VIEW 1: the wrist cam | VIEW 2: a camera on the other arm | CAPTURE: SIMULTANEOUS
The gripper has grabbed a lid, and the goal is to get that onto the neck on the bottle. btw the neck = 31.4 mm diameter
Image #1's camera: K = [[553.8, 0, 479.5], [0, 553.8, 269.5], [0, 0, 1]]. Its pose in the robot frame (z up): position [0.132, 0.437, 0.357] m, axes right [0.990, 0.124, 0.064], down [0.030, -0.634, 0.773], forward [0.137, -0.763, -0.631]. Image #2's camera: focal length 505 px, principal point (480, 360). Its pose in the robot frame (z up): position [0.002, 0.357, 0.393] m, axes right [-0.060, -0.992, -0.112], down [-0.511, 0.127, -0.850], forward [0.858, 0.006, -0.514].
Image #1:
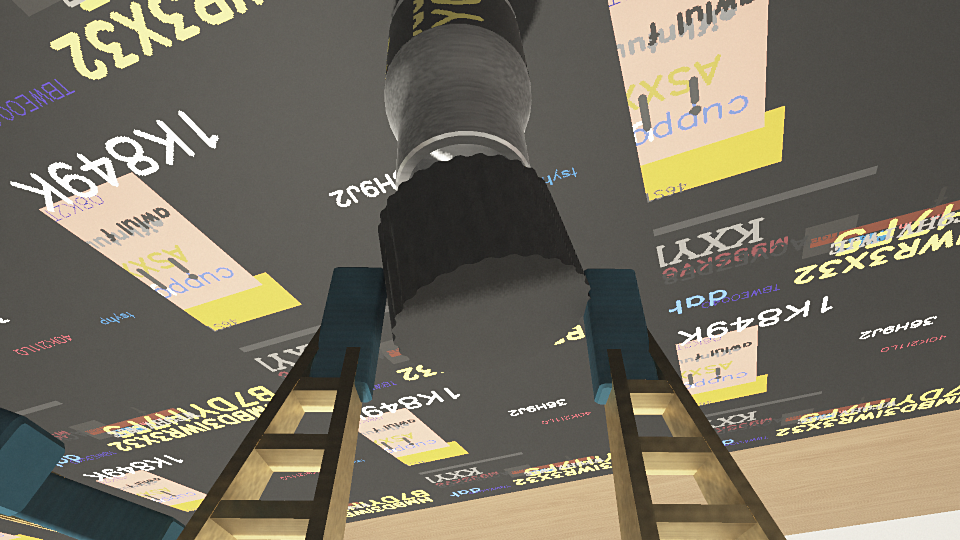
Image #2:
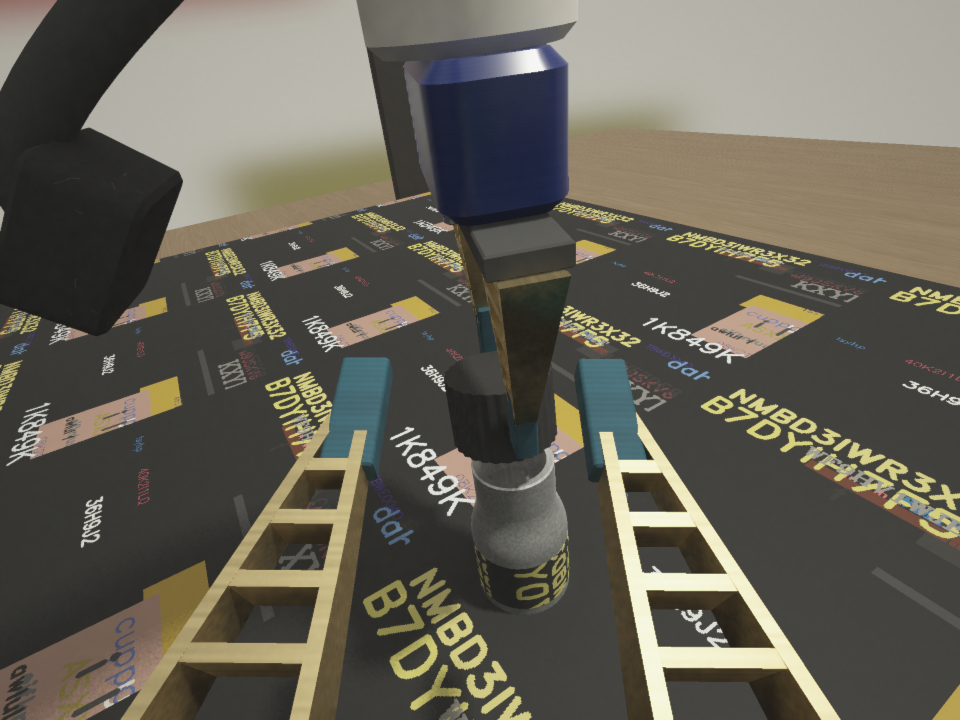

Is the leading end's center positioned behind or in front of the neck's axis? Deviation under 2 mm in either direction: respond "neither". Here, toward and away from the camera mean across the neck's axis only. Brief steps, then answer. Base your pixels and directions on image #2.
Image #2: leading end at (505, 433), neck at (512, 458)
Image #1: leading end at (466, 223), neck at (464, 189)
Let g be the gap along the axis, d the offset away from image #2's camera, and s the offset to the right in image #2
s ≈ -1.6 mm
In image #2 it looks 9.1 mm out along the axis: 0.74 g + 0.67 d = 9.1
In image #1 it looks 0.0 mm across the axis (right is positive): 0.98 d - 0.19 s = 0.0
Solving: g = 12.6 mm, d = -0.3 mm
Answer: neither
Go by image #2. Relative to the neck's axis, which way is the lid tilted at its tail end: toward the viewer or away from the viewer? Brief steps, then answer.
If it were straight, the lid would be seen about 50° from end-on
It's seen about 59° from end-on
Its tail end leans 59 - 50 = 9° away from the viewer, so its leading end points toward the viewer
Answer: Away
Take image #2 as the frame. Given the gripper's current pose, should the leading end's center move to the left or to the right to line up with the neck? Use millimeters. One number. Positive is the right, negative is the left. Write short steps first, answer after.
Leading end at (505, 433), neck at (512, 458)
Gap along the axis ≈ 12.6 mm
Pushed straight on, it lands at (508, 459)
Its miss has a component of 4.2 px to the left
Scale that way ≈ 2.66 px/mm
Offset = 4.2 / 2.66 = 1.6 mm
Answer: 1.6
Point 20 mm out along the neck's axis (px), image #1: (468, 254)
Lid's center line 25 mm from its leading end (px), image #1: (493, 319)
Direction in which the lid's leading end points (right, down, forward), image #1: [-0.21, -0.76, 0.61]
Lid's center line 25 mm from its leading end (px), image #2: (497, 371)
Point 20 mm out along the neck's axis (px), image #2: (507, 416)
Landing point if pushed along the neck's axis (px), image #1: (464, 183)
